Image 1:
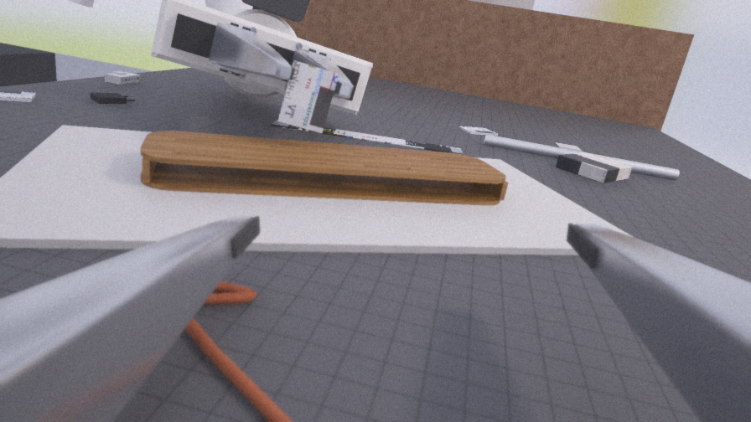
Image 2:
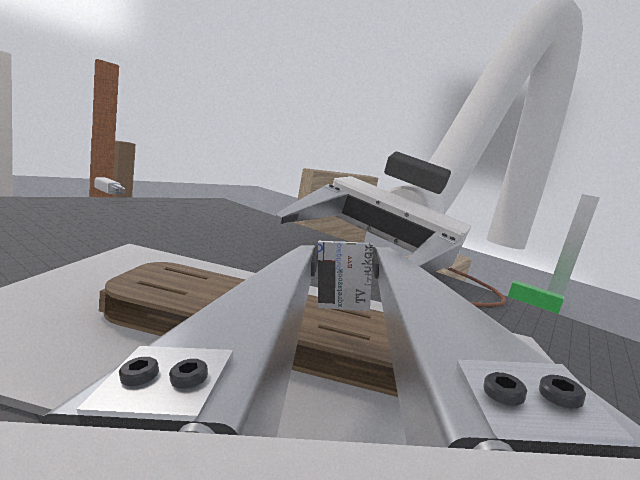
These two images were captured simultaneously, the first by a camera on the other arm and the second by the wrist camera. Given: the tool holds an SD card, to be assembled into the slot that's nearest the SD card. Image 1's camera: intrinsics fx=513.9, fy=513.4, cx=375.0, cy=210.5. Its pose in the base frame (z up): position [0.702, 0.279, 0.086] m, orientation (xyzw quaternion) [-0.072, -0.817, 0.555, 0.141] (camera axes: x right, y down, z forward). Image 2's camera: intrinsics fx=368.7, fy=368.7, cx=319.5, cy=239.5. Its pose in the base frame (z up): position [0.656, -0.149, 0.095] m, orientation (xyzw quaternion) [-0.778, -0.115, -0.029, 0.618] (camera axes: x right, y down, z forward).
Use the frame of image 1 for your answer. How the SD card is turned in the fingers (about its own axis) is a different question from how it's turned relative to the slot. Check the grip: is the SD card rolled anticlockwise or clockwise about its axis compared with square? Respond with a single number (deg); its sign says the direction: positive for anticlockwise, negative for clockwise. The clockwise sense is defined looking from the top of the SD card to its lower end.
-3.9
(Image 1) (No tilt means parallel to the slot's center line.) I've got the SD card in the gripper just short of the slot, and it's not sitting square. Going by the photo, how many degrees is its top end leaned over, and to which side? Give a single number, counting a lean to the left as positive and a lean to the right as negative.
-9.6°
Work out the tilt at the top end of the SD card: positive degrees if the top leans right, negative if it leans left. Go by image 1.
+9.6°
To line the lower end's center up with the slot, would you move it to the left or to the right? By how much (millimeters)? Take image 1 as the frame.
2 mm left
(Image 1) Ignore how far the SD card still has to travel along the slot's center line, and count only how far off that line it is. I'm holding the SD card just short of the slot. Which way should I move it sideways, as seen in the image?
Left.
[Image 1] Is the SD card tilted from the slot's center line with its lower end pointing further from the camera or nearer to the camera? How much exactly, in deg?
4.7° nearer
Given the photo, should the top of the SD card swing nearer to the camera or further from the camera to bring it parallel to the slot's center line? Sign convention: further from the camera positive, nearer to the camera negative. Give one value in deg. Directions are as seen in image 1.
-4.7
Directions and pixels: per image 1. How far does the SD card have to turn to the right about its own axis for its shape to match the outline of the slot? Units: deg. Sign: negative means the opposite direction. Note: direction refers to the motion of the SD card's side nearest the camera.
-0.5
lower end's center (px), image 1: [300, 127]
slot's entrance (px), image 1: [293, 147]
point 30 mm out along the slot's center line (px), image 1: [298, 91]
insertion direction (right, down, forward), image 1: [-0.15, 0.93, 0.34]
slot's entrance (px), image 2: [344, 332]
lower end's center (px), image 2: [343, 308]
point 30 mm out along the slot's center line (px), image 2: [357, 272]
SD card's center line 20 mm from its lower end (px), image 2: [344, 268]
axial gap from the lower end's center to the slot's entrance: 11 mm
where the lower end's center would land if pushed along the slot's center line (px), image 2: [338, 331]
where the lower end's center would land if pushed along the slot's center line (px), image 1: [298, 148]
